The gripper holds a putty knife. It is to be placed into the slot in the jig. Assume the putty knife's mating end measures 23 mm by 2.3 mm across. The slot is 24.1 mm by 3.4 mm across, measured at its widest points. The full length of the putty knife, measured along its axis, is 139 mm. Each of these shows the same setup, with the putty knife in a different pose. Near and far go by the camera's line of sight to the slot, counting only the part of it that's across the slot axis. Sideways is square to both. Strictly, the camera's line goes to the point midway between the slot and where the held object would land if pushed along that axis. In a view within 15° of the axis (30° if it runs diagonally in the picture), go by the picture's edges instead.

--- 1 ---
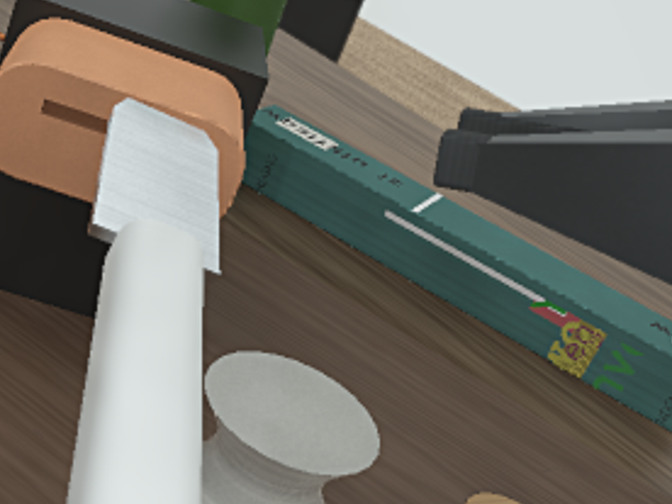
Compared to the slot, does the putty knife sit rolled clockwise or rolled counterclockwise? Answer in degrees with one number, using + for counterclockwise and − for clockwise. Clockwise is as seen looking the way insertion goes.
-6

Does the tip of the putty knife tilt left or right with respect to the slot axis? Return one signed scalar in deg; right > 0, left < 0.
-2

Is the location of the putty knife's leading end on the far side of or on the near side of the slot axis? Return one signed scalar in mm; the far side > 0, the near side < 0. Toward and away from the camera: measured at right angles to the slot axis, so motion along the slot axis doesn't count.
-6.2

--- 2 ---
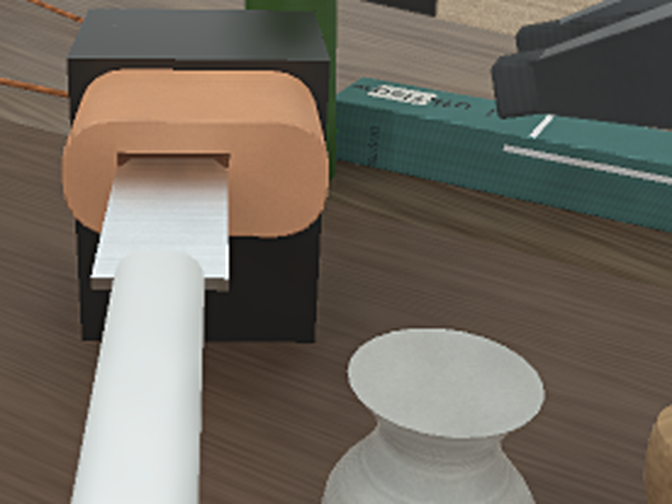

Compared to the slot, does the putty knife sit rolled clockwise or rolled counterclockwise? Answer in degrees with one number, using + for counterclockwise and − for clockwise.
0

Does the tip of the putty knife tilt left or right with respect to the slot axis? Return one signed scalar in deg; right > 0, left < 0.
0

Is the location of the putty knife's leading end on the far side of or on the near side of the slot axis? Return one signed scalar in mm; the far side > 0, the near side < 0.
0.0

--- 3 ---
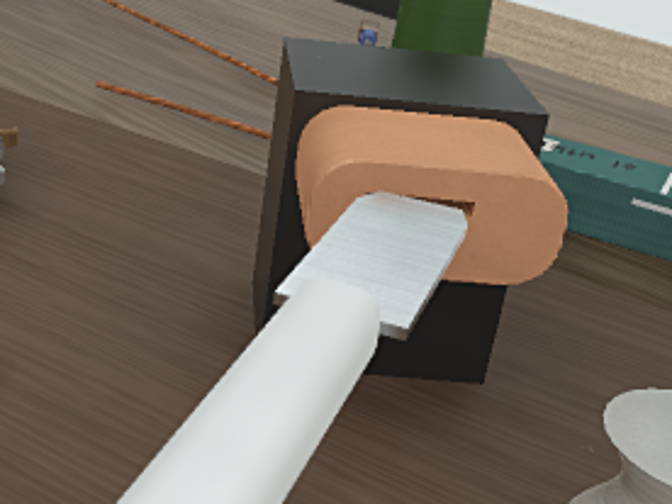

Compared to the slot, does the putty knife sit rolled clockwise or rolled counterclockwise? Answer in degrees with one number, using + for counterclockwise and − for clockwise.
2

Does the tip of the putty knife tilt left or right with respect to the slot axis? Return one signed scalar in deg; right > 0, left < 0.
21

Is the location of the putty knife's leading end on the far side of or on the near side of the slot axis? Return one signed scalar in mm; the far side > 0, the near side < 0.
-5.5

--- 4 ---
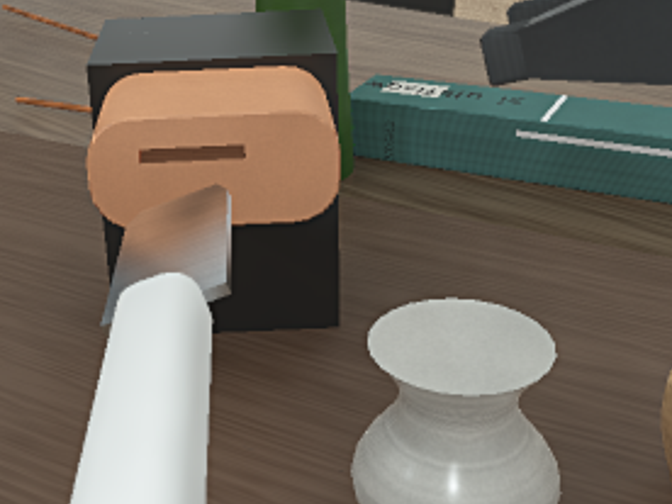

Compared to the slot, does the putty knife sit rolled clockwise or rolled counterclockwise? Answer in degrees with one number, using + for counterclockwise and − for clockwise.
18

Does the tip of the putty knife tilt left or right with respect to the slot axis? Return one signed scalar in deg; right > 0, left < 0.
1

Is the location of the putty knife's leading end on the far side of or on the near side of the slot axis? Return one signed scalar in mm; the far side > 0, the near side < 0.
6.2

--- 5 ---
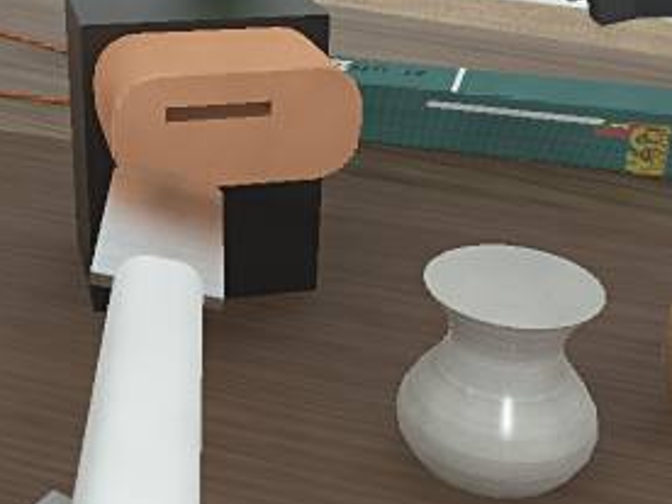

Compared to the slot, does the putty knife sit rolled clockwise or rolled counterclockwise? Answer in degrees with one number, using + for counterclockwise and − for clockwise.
-13

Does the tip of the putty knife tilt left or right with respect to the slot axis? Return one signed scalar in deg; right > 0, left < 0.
10

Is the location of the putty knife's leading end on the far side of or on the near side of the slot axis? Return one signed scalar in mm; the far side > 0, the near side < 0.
2.6
